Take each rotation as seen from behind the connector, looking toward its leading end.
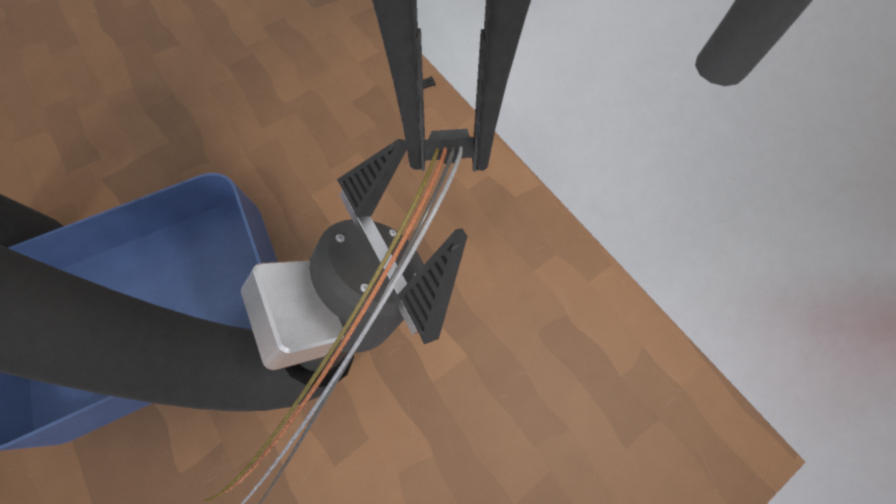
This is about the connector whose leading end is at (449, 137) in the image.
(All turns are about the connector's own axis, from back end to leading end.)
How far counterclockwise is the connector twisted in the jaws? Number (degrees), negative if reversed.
5
